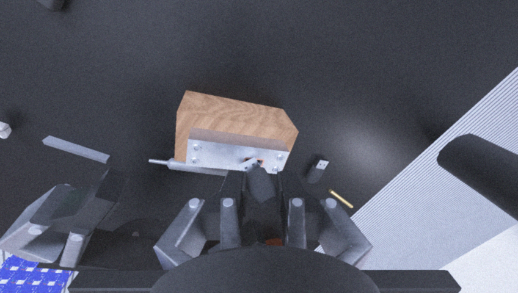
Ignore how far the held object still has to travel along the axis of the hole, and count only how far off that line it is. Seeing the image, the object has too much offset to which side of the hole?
The left
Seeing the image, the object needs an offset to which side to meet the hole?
The right
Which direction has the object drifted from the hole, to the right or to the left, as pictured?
It has drifted to the left.
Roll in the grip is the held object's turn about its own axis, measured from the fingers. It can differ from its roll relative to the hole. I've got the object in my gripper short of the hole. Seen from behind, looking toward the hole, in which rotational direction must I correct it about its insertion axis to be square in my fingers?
Clockwise
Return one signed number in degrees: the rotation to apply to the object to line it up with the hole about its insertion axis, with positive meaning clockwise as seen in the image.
30.6
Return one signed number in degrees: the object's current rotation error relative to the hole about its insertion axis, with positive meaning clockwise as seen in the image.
-30.6
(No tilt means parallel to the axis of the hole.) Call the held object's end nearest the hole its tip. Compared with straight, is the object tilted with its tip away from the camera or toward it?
It's tilted with its tip toward the camera.
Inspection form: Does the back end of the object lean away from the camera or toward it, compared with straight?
The back end leans 6.4° away from the camera.
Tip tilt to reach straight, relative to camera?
6.4° away from the camera.
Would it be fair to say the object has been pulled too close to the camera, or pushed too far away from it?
pulled
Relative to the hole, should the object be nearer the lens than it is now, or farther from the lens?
Farther
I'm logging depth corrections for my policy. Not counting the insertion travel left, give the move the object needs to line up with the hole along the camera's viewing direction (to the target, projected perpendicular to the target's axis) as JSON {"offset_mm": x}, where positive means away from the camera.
{"offset_mm": 2.1}
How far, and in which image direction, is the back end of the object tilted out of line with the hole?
12.6° to the right
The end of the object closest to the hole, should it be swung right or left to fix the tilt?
It should be swung right.
